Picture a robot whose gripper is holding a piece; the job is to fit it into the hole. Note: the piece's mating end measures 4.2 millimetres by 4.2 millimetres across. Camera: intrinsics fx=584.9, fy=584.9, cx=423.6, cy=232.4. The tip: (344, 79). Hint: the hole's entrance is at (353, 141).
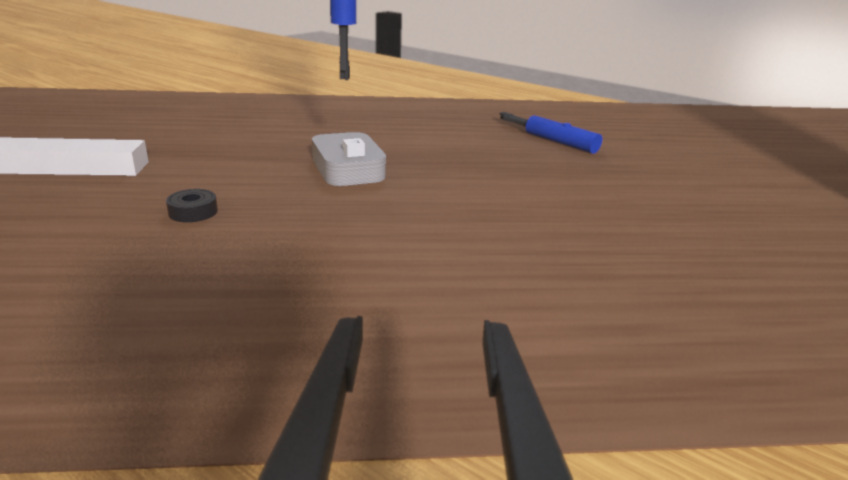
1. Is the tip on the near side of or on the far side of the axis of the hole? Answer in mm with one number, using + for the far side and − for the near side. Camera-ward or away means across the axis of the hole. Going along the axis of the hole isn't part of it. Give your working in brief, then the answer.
Tip at (344, 79), hole at (353, 141)
Gap along the axis ≈ 29.0 mm
Pushed straight in, it lands at (345, 140)
Its miss has a component of 1.5 px to the far side
Scale that way ≈ 0.67 px/mm
Offset = 1.5 / 0.67 = 2.2 mm
Answer: +2.2
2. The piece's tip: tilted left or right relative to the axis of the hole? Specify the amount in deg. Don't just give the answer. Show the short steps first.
Tip at (344, 79)
30 mm back along its center line: (343, 9)
If it were straight, that would be at (343, 9)
The difference has a component of 0.0 px right
At about 2.32 px/mm, that's 0.0 / 2.32 = 0.0 mm
Its rear end leans asin(0.0 / 30) = 0° that way
Answer: 0°
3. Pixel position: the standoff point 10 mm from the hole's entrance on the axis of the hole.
(353, 121)
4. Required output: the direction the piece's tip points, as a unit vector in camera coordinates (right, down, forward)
[-0.05, 0.89, 0.46]
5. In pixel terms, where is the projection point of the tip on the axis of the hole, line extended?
(353, 80)
